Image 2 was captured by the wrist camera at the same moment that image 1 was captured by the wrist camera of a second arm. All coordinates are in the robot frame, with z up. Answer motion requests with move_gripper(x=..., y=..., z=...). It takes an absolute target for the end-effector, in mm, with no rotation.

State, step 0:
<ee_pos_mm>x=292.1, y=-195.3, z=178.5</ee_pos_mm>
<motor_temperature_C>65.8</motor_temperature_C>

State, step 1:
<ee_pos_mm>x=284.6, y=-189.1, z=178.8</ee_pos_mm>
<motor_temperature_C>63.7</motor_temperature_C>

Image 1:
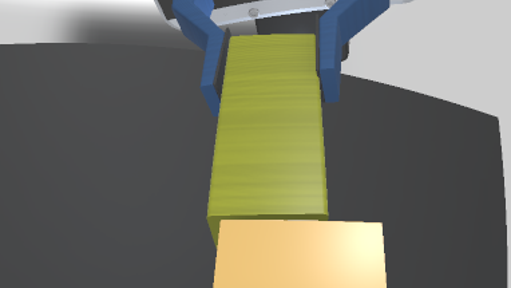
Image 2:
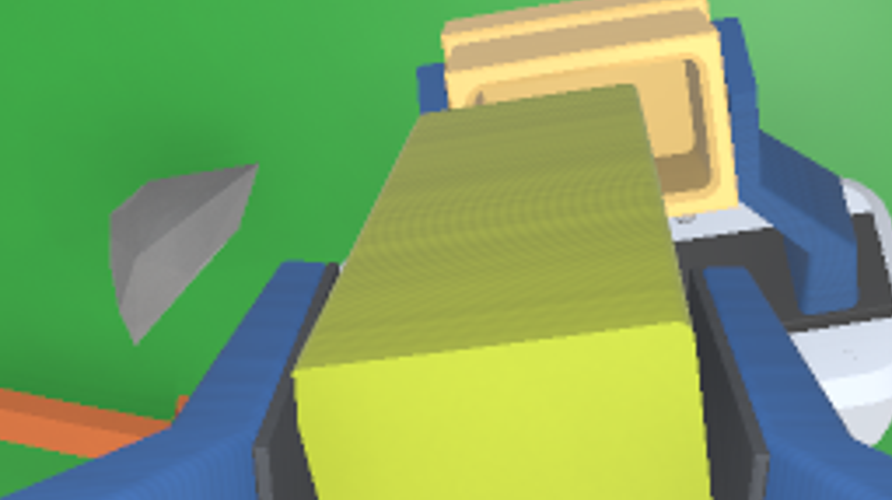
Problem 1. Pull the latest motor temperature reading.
63.7 C
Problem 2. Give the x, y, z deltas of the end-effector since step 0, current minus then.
x=-7.5, y=6.2, z=0.3
